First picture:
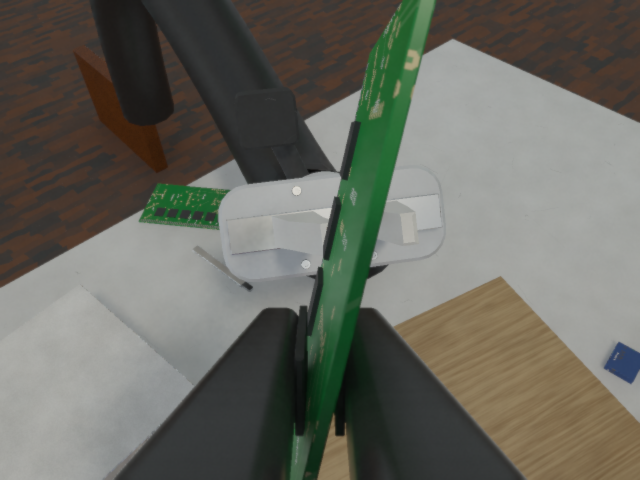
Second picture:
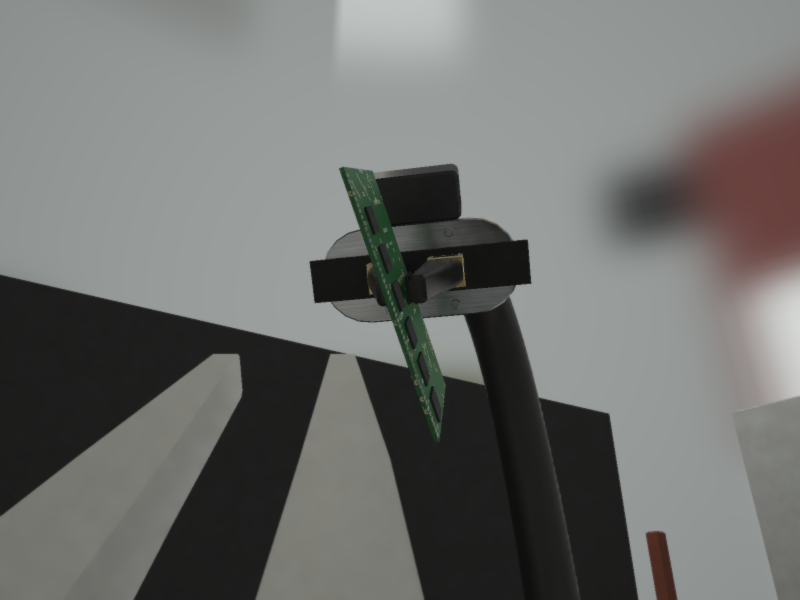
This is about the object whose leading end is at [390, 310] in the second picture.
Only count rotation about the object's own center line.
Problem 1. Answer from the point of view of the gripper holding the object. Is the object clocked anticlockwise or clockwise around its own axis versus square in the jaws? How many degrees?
13 degrees clockwise

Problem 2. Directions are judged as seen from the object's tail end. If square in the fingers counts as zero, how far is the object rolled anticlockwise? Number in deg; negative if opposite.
-13

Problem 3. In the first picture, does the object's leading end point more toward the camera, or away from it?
Away

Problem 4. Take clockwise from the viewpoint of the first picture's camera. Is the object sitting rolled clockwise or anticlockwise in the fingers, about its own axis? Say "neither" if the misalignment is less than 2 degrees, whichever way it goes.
Clockwise

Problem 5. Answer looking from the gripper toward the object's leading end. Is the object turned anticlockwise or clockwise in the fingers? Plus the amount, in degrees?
13 degrees clockwise
